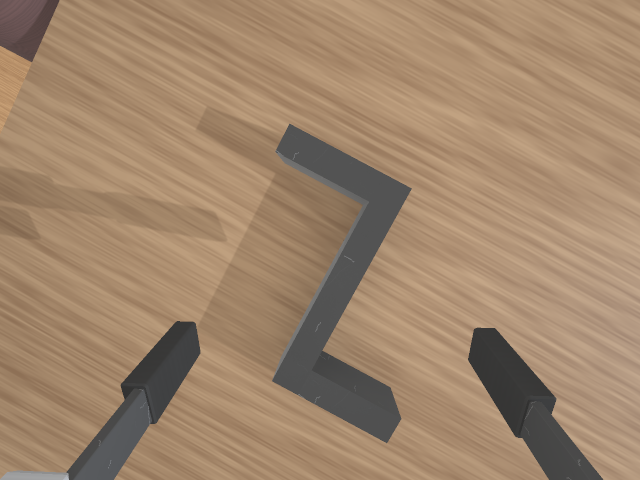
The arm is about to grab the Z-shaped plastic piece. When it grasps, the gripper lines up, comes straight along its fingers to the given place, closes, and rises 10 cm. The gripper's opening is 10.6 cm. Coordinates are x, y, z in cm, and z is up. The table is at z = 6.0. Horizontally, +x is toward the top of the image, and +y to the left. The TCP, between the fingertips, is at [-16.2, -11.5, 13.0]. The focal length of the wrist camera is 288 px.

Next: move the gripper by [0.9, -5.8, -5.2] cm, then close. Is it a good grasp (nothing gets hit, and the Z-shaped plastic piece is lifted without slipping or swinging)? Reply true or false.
false

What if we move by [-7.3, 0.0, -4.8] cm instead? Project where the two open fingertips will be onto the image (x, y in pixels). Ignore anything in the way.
[240, 426] and [425, 433]

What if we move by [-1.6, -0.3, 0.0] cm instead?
[207, 375] and [477, 383]

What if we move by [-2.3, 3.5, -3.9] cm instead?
[169, 348] and [365, 353]

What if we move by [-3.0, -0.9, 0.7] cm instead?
[215, 423] and [501, 434]

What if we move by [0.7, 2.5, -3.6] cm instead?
[183, 297] and [387, 300]

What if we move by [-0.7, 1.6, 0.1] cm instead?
[159, 355] and [429, 362]
